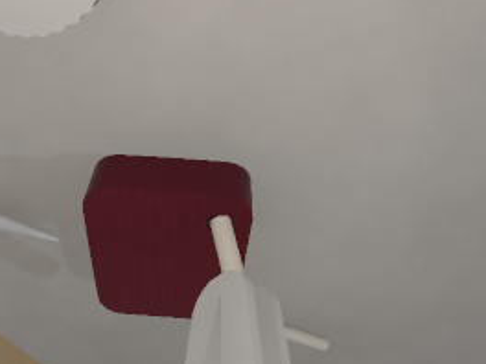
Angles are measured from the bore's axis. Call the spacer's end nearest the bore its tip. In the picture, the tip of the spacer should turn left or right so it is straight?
right
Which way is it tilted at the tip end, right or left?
left
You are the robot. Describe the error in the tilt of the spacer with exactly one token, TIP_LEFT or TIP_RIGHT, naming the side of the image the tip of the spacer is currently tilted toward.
TIP_LEFT
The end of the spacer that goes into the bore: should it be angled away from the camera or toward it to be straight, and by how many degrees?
Away from the camera, 13°
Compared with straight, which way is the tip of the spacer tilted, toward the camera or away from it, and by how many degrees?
Toward the camera, 13°
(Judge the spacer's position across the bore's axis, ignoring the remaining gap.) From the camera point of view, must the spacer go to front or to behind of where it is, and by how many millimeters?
To behind, 2.1 mm
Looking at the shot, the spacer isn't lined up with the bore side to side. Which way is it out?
Right
